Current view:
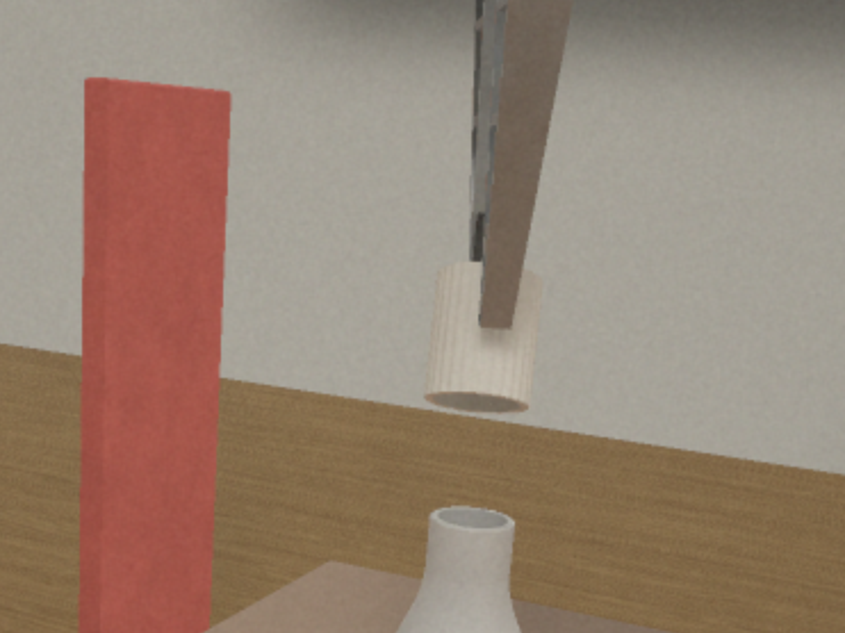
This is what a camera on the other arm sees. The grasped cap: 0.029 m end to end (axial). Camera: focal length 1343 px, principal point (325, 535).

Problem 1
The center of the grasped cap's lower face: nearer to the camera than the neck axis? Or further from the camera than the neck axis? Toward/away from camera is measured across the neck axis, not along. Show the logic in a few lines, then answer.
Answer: Bottom at (476, 402), neck at (472, 518)
Gap along the axis ≈ 25.1 mm
Pushed straight on, it lands at (466, 508)
Its miss has a component of 9.2 px further from the camera
Scale that way ≈ 1.14 px/mm
Offset = 9.2 / 1.14 = 8.1 mm
Final answer: further

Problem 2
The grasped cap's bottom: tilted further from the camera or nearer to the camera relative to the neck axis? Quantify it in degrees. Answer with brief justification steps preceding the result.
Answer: If it were straight, the grasped cap would be seen about 79° from end-on
It's seen about 101° from end-on
Its top leans 101 - 79 = 22° further from the camera, so its bottom points nearer to the camera
Final answer: nearer, 22°

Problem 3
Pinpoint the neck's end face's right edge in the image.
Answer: (515, 522)

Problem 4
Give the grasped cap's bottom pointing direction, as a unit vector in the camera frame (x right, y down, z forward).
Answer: [-0.12, 0.99, -0.08]

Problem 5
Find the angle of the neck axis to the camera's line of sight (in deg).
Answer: 74°

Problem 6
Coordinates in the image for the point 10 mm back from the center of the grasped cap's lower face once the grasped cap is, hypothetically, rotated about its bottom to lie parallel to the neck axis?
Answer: (480, 359)
